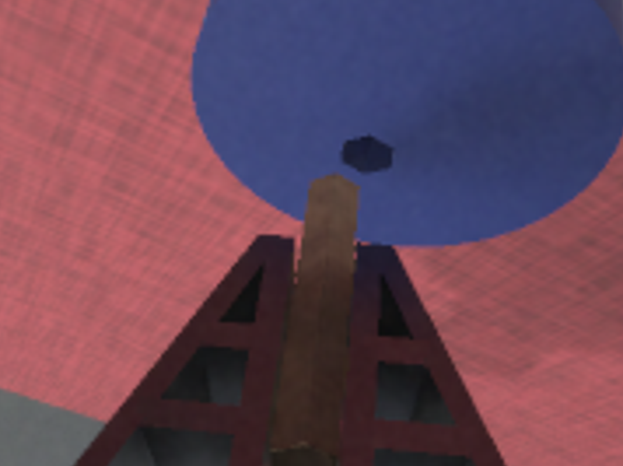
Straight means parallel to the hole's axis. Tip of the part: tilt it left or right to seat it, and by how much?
Right by 2°
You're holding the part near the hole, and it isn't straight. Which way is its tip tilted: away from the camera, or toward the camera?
away
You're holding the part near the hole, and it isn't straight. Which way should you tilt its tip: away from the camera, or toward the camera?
toward
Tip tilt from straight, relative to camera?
11° away from the camera.
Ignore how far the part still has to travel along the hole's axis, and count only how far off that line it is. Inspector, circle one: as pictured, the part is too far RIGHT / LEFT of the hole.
Left
